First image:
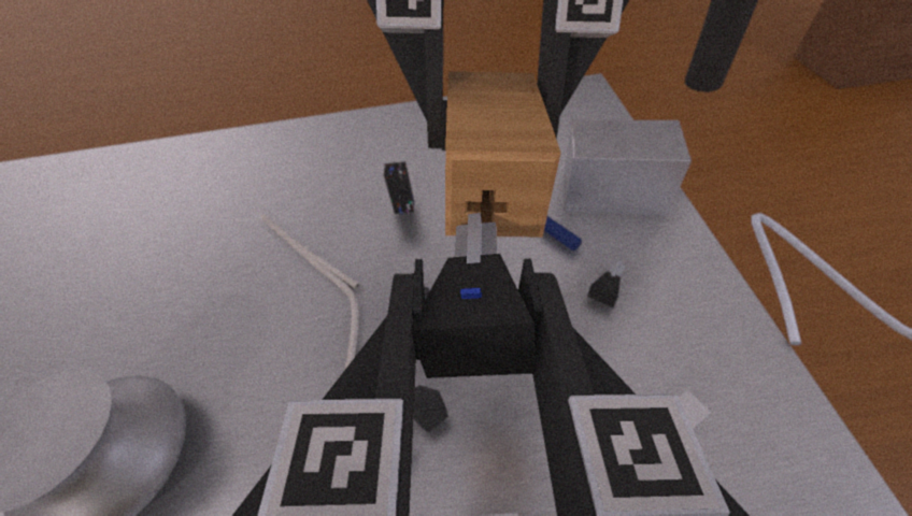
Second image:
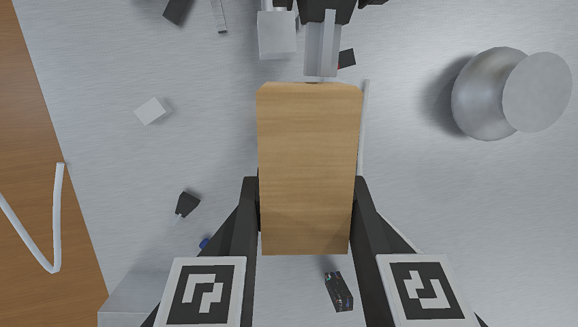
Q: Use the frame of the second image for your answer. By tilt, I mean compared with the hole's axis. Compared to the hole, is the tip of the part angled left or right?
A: Left.
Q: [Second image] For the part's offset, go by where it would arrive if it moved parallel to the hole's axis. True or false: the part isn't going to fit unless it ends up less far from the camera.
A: True
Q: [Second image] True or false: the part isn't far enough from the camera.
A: False
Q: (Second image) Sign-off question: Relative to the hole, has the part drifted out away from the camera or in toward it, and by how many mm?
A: Out away from the camera, 5 mm
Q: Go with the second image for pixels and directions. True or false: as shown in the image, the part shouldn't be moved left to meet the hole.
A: False
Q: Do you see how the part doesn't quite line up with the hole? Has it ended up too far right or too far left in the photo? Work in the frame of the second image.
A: It's ended up too far right.
